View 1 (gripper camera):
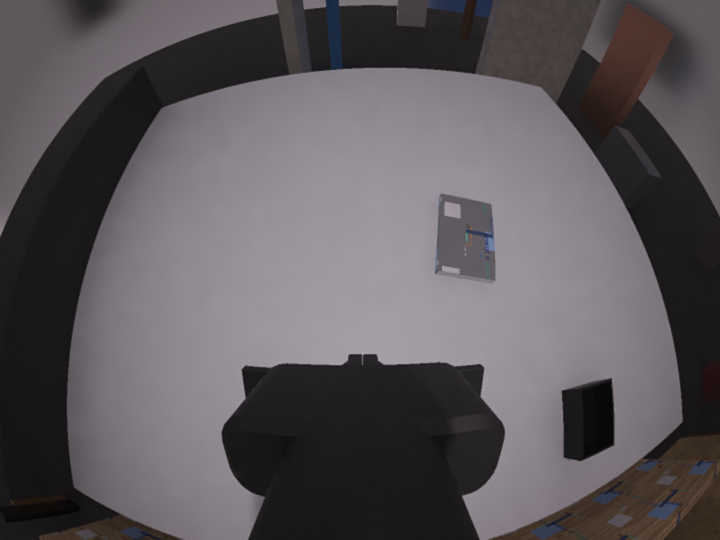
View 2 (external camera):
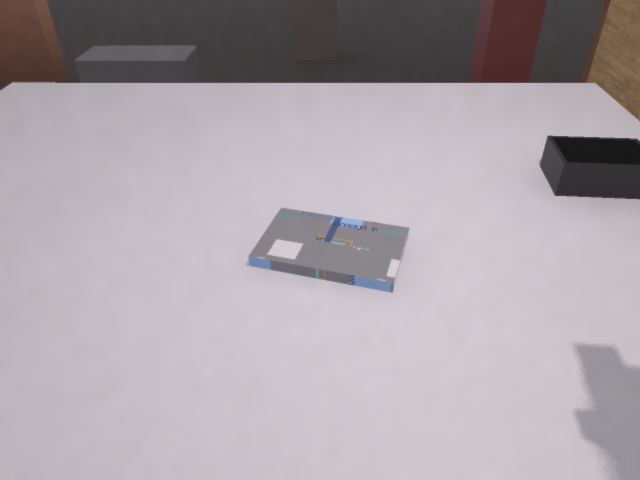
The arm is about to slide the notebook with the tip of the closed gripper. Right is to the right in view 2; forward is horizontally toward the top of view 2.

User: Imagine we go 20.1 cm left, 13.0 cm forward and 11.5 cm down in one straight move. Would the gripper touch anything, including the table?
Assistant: No.
